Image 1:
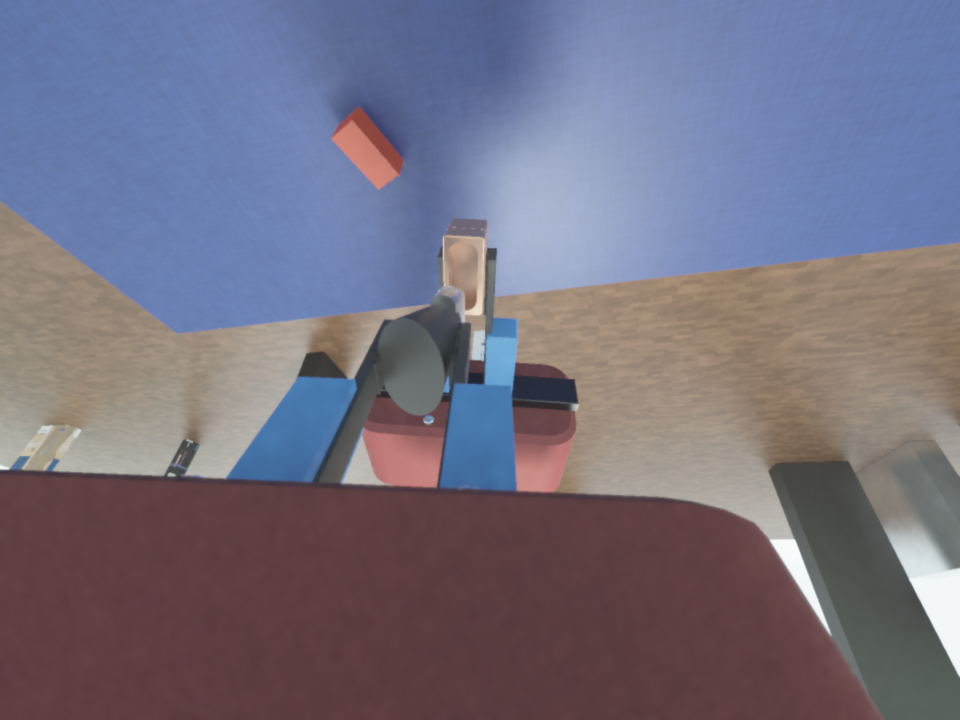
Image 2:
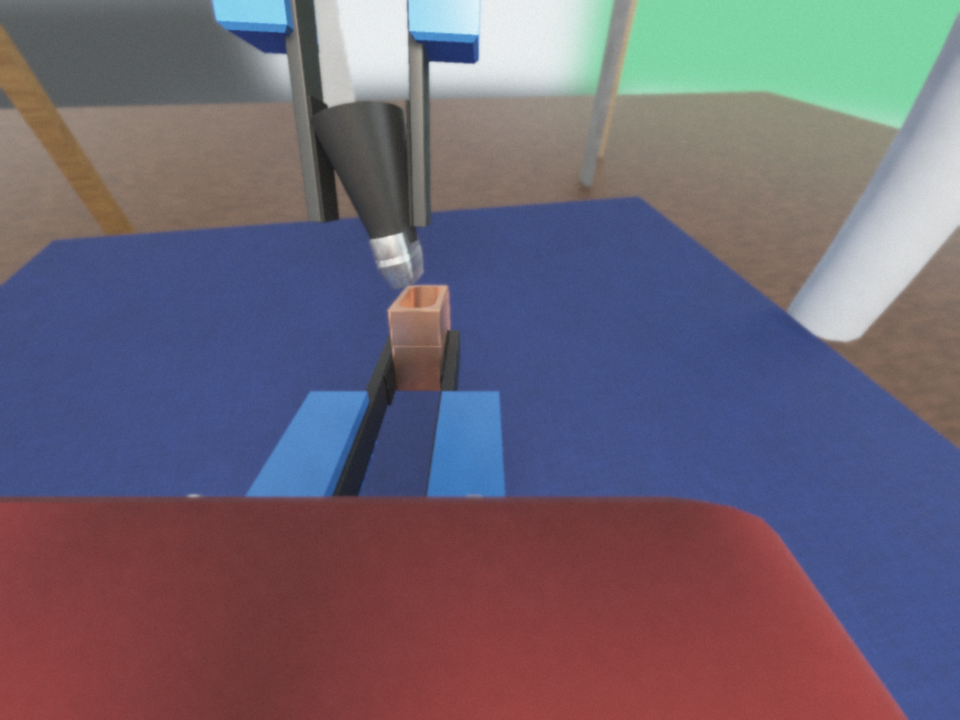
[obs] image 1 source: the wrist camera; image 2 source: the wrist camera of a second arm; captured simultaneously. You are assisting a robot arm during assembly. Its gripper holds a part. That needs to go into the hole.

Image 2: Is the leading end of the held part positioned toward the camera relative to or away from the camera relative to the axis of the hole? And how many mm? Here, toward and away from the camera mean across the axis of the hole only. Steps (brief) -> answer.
Image 2: tip at (407, 279), hole at (421, 296)
Image 1: tip at (455, 312), hole at (463, 278)
Let g be the gap along the axis, d the offset away from image 2's camera, and s the offset to the right in image 2
s ≈ -3.4 mm
In image 2 it looks 4.4 mm out along the axis: 0.97 g + 0.24 d = 4.4
In image 1 it looks 11.9 mm out along the axis: 0.38 g - 0.84 d - 0.39 s = 11.9
Solving: g = 6.9 mm, d = -9.5 mm
So: 9.5 mm toward

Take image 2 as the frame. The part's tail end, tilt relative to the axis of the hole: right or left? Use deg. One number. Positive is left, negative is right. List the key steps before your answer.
Tip at (407, 279)
30 mm back along its center line: (370, 154)
If it were straight, that would be at (397, 151)
The difference has a component of 27.4 px left
At about 4.4 px/mm, that's 27.4 / 4.4 = 6.2 mm
Its tail end leans asin(6.2 / 30) = 12° that way, so its tip points right
So: 12
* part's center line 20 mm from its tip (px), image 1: (434, 340)
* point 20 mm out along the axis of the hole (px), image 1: (456, 302)
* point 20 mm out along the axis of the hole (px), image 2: (416, 224)
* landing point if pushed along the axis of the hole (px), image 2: (409, 305)
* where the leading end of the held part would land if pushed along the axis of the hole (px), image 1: (458, 303)
